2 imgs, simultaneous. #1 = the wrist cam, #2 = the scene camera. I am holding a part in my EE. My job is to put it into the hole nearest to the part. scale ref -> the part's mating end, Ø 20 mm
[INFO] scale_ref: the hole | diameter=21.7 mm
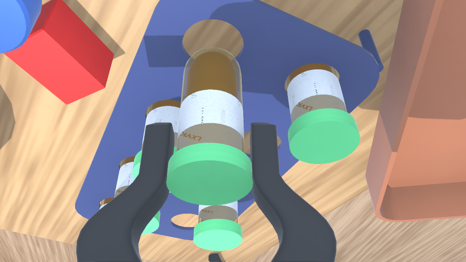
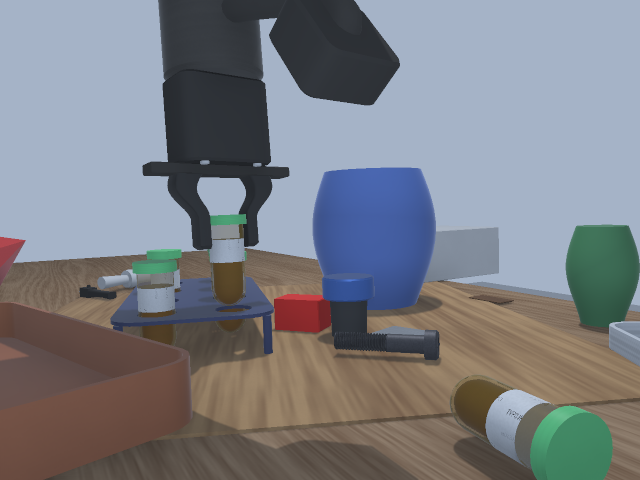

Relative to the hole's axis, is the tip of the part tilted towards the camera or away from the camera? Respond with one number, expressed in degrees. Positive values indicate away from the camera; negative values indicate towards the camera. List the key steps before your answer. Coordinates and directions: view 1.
If it were straight, the part would be seen about 40° from end-on
It's seen about 41° from end-on
Its back end leans 41 - 40 = 1° away from the camera, so its tip points towards the camera
So: -1

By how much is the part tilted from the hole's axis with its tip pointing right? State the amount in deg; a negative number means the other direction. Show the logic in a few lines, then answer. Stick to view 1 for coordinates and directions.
Tip at x=212, y=57
50 mm back along its center line: x=210, y=175
If it were straight, that would be at x=210, y=173
The difference has a component of 0.1 px right
At about 3.55 px/mm, that's 0.1 / 3.55 = 0.0 mm
Its back end leans asin(0.0 / 50) = 0° that way
So: 0

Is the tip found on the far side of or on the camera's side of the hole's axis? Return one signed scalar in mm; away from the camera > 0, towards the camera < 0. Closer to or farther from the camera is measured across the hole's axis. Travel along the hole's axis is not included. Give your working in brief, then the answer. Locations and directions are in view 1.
View 1: tip at x=212, y=57, hole at x=213, y=45
View 2: tip at x=229, y=305, hole at x=233, y=308
Let g be the gap along the axis, d the offset away from view 1's camera, and s the offset to the right in view 1
s ≈ 0.1 mm
In view 1 it looks 4.3 mm out along the axis: 0.62 g + 0.79 d = 4.3
In view 2 it looks 2.0 mm out along the axis: 0.98 g + 0.16 d - 0.08 s = 2.0
Solving: g = 1.3 mm, d = 4.4 mm
So: 4.4

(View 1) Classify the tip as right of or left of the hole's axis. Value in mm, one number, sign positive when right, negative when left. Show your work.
Tip at x=212, y=57, hole at x=213, y=45
Gap along the axis ≈ 1.3 mm
Pushed straight in, it lands at x=213, y=55
Its miss has a component of 0.3 px right
Scale that way ≈ 2.79 px/mm
Offset = 0.3 / 2.79 = 0.1 mm
So: 0.1
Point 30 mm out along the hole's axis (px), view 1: x=211, y=107
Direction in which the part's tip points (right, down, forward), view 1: [-0.01, -0.78, 0.62]
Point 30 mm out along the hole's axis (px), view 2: x=231, y=257
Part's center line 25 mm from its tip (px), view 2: x=227, y=263
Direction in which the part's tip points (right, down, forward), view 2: [0.04, 1.00, 0.05]
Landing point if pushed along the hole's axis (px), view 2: x=229, y=307
